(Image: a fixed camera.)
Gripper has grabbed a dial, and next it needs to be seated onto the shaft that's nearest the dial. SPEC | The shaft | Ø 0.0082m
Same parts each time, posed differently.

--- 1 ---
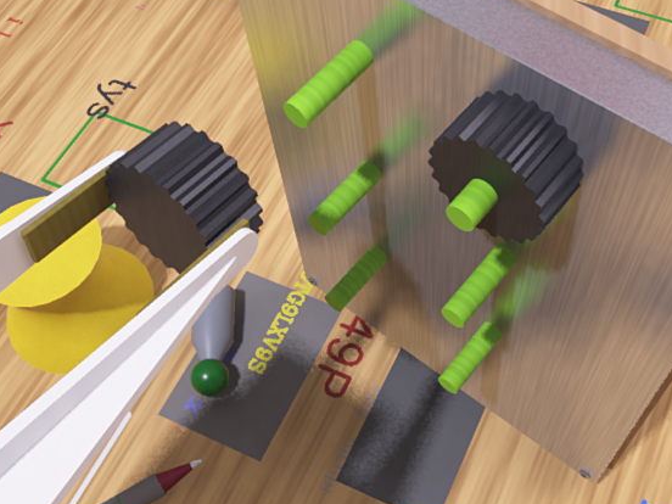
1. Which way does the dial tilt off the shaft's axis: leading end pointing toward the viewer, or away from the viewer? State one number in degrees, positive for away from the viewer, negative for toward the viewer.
+10
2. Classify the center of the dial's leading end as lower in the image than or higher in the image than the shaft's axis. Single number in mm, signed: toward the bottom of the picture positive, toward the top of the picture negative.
-2.5
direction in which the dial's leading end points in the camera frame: [0.58, -0.63, 0.51]

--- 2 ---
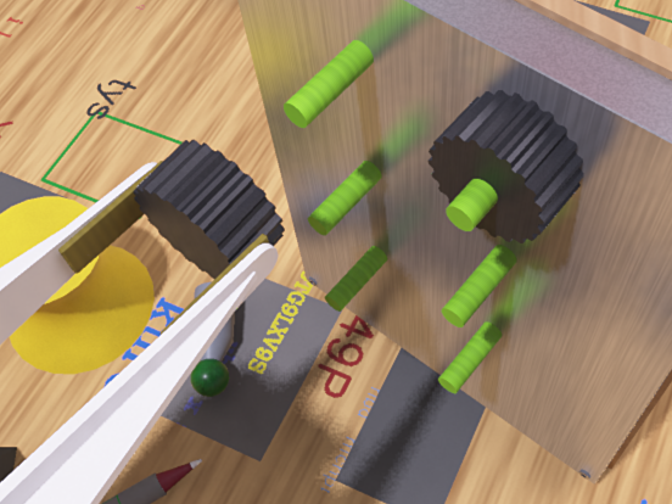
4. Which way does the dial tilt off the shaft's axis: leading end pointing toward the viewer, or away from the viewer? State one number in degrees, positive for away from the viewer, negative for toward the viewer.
0
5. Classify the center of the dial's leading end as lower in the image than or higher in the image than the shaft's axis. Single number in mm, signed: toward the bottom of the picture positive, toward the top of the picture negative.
+3.0
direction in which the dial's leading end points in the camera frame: [0.60, -0.72, 0.35]

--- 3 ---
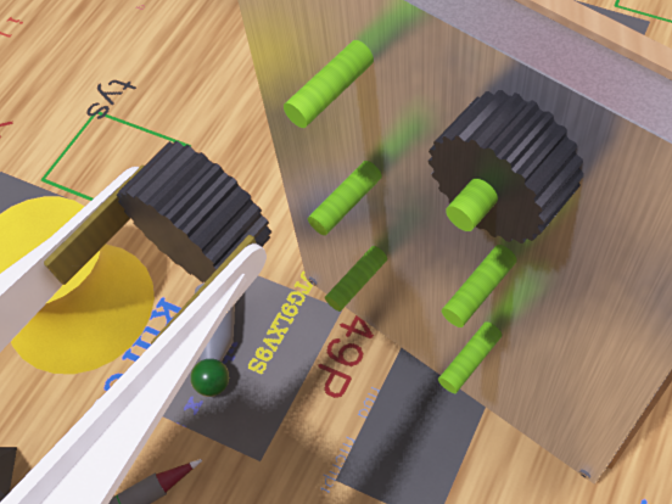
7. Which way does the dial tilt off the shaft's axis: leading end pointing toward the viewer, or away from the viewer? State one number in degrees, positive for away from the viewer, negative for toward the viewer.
-1
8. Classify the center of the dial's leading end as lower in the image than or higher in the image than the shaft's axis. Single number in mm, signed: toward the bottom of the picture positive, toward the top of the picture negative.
+0.9
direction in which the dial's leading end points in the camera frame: [0.60, -0.73, 0.33]

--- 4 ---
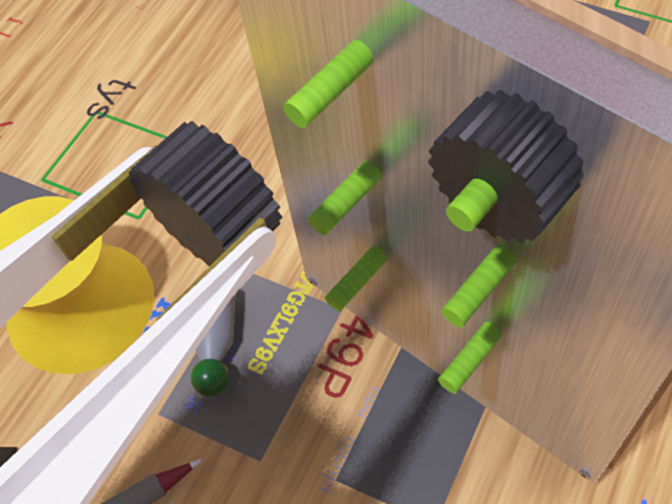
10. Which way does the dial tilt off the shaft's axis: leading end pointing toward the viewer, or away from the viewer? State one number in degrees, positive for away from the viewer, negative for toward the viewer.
0
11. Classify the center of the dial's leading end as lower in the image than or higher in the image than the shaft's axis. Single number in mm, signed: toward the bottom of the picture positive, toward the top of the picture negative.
0.0
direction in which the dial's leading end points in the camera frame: [0.63, -0.69, 0.36]

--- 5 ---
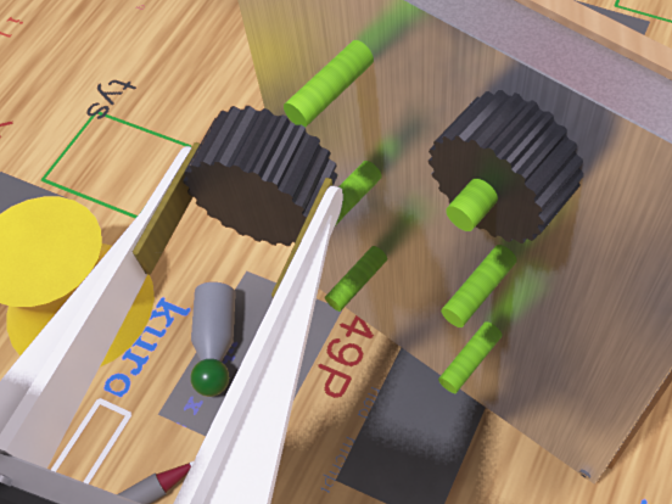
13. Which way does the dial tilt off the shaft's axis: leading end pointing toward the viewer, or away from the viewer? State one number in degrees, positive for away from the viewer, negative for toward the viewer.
+10
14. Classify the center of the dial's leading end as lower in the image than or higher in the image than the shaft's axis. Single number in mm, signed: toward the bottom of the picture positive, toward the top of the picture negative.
+3.3
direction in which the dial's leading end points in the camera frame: [0.34, -0.84, 0.43]

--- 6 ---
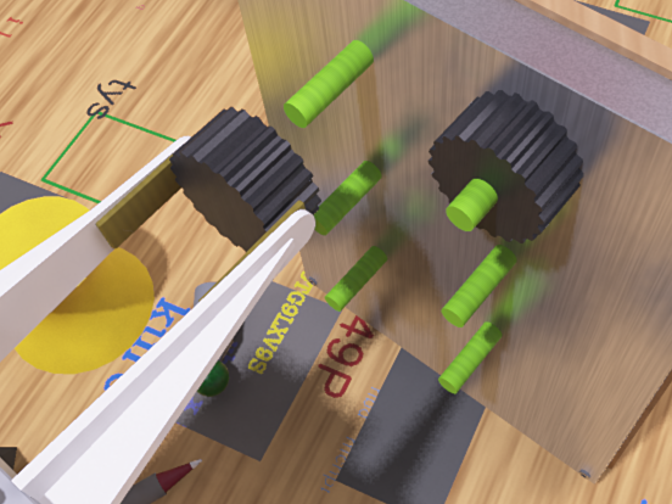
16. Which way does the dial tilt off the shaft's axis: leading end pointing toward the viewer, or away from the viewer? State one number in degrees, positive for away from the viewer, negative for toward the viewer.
+1
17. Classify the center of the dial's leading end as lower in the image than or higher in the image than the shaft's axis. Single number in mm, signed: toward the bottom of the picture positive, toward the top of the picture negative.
+4.1
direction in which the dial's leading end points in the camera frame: [0.62, -0.69, 0.38]

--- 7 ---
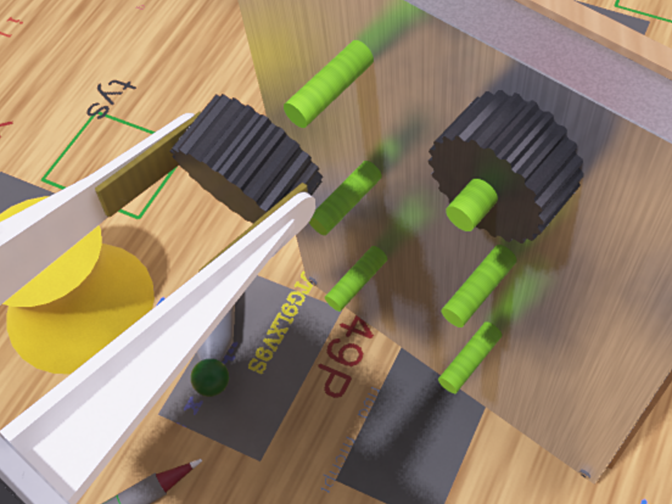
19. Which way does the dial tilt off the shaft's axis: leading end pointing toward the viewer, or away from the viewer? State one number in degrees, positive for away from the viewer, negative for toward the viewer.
-8
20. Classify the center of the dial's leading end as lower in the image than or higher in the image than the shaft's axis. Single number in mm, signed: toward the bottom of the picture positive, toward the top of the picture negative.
-0.1
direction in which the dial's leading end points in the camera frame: [0.57, -0.80, 0.20]

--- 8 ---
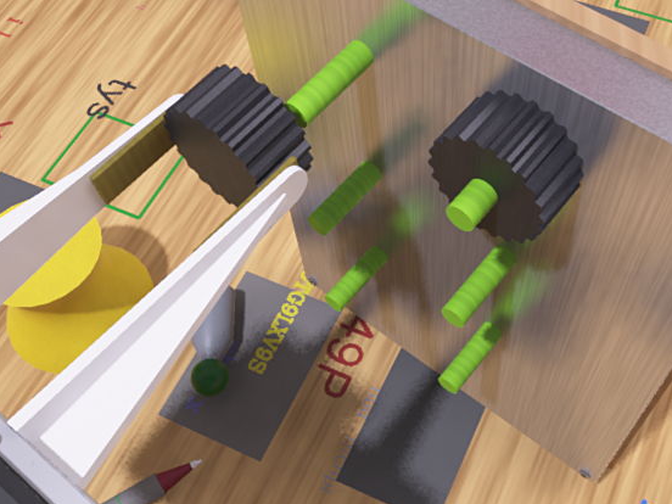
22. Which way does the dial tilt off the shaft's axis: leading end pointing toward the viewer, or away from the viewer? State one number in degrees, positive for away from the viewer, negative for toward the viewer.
0
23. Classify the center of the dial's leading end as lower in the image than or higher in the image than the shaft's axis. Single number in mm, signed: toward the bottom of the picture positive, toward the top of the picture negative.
-4.8
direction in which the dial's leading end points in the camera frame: [0.63, -0.69, 0.36]
